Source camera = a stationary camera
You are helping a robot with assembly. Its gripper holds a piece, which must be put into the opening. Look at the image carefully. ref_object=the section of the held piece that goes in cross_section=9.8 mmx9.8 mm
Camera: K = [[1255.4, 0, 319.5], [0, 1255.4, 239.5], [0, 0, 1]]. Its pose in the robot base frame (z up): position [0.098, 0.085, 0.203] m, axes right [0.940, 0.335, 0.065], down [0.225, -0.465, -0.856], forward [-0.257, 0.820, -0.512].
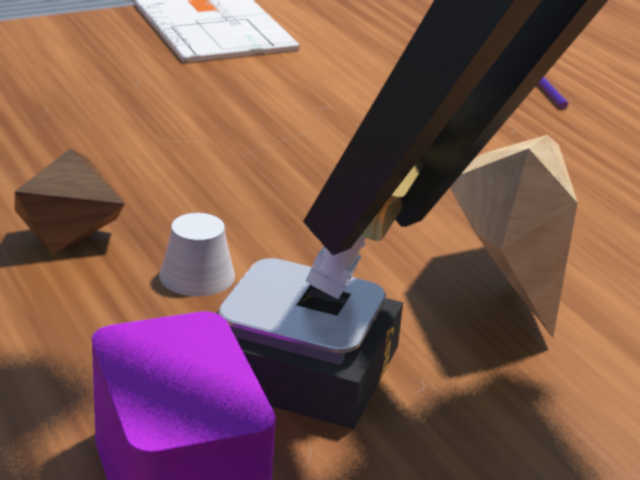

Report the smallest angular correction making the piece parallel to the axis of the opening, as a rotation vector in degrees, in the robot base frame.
[4, -17, 0]
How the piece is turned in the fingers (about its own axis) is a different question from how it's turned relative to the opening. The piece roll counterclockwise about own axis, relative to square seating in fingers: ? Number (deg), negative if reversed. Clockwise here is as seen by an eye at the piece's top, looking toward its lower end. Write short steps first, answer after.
Across its lower end, its midline runs from [311, 274] to [342, 290]
Square in the fingers, that would run from [314, 271] to [339, 293]
So it's rolled about 22° counterclockwise
=> 22
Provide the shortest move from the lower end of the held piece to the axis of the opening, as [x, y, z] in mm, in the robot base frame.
[0.6, -3.6, 0.0]
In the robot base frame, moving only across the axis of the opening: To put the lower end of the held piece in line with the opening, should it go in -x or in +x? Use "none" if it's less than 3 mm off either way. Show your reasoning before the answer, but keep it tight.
Move right ≈ -0.5 mm, along [0.96, 0.29, 0.00]
Move away from the camera ≈ -3.7 mm, along [-0.29, 0.96, 0.00]
x: -0.5 × 0.96 + -3.7 × -0.29 = 0.6 mm
=> none
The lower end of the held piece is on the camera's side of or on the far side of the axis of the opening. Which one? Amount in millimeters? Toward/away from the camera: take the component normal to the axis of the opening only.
3.7 mm to the far side
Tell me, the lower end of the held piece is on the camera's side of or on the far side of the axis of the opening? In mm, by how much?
3.7 mm to the far side
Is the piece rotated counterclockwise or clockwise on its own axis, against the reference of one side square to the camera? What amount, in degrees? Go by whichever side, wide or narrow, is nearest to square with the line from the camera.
5° clockwise
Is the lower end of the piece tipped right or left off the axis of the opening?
Left
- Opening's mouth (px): [323, 299]
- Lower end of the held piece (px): [327, 282]
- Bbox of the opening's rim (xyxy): [296, 284, 350, 315]
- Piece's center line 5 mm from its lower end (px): [334, 267]
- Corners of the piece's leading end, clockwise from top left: [316, 266], [347, 282], [337, 298], [305, 281]
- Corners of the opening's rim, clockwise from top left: [311, 284], [350, 293], [336, 315], [296, 305]
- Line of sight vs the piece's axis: 57°
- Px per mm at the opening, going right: 3.8
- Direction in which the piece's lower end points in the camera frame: [-0.36, 0.78, 0.51]
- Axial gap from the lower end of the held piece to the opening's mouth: 3.0 mm
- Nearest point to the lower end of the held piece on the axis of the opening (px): [324, 289]
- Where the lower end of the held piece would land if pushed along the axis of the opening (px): [326, 292]
